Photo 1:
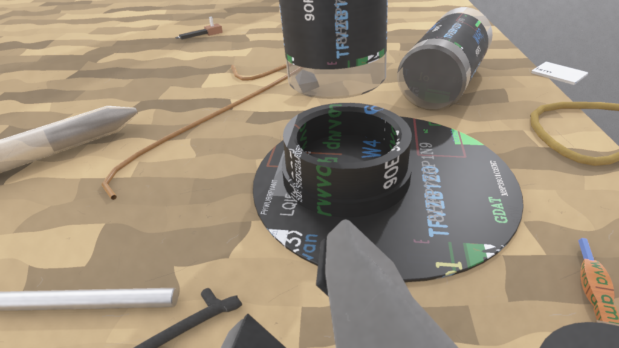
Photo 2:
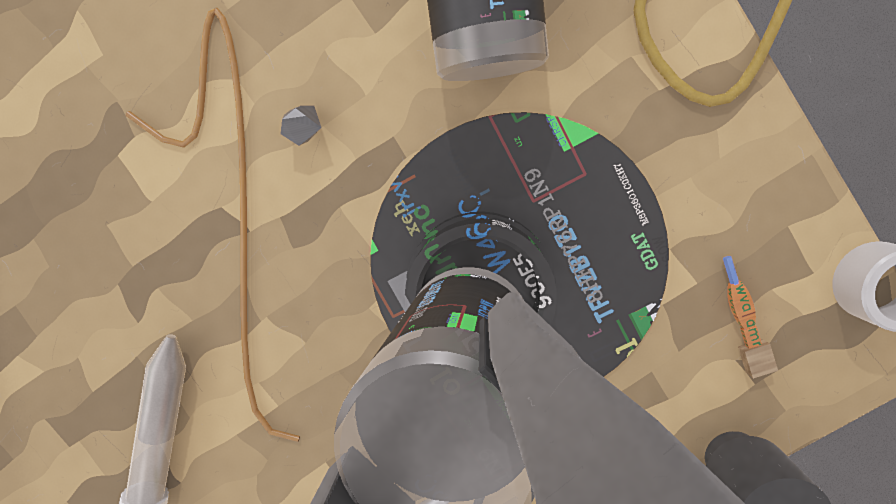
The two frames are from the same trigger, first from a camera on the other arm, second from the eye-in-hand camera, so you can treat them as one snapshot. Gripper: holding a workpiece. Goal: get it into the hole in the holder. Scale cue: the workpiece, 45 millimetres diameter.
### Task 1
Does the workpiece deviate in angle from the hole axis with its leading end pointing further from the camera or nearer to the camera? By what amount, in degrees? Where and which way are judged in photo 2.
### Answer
further, 1°
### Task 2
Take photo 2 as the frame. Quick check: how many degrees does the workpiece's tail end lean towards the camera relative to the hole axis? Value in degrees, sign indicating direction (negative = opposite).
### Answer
1
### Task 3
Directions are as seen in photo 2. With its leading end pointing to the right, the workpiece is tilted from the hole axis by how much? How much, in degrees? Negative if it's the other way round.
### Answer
3
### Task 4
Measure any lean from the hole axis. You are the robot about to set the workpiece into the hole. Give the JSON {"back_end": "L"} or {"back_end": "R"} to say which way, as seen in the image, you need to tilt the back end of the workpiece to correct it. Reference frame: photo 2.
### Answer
{"back_end": "R"}
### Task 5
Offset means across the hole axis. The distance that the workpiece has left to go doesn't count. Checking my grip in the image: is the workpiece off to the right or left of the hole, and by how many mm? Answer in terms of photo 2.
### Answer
Left, 3.7 mm
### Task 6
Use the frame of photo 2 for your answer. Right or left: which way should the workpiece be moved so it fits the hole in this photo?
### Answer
right
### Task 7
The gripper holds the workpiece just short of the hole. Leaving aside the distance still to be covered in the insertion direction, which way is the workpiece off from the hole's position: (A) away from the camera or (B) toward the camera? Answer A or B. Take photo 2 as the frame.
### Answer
A
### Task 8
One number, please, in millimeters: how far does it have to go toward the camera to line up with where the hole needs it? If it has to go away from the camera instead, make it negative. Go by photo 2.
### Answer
+2.9 mm
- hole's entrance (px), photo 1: [346, 131]
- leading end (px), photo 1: [336, 80]
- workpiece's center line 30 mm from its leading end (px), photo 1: [333, 13]
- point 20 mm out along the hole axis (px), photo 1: [347, 95]
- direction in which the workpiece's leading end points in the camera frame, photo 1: [0.08, 0.83, 0.55]
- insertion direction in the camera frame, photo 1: [0.04, 0.81, 0.59]
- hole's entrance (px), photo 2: [480, 298]
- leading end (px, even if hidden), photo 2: [469, 325]
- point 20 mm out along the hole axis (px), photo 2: [480, 312]
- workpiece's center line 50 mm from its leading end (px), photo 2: [456, 378]
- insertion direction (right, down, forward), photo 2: [0.06, -0.18, 0.98]
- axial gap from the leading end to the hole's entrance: 27.7 mm
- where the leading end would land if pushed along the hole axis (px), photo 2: [471, 305]
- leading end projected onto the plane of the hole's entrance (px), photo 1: [337, 132]
